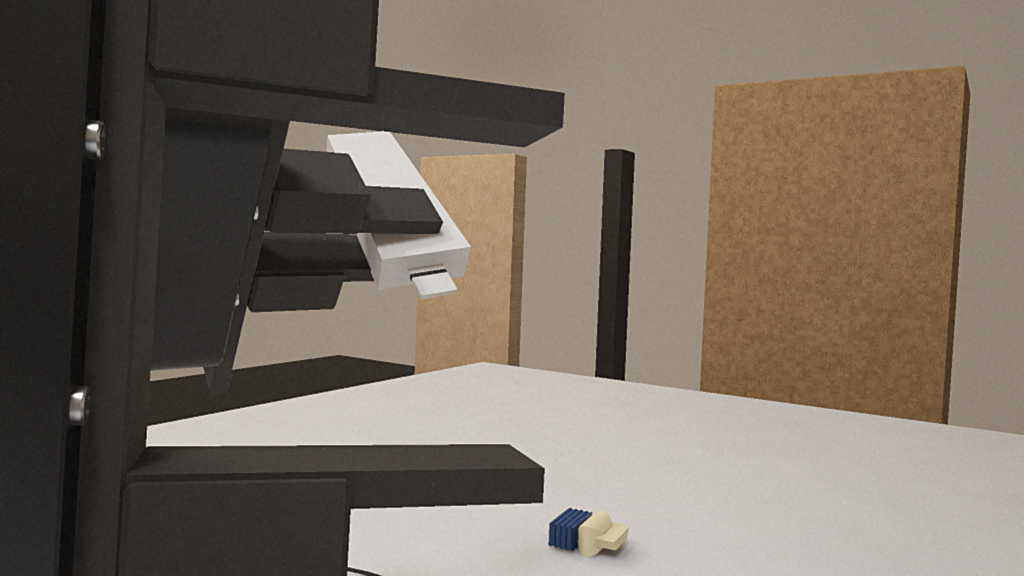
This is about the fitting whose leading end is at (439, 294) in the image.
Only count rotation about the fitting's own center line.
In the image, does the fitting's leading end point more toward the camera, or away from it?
Toward
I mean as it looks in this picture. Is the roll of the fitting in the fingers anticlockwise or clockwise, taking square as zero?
Anticlockwise
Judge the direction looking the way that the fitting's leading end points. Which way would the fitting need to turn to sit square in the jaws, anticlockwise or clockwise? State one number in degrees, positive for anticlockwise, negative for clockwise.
+10
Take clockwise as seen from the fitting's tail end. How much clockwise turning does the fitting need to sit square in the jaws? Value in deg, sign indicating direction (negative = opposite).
-10
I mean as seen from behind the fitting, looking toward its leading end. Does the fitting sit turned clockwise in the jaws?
Yes
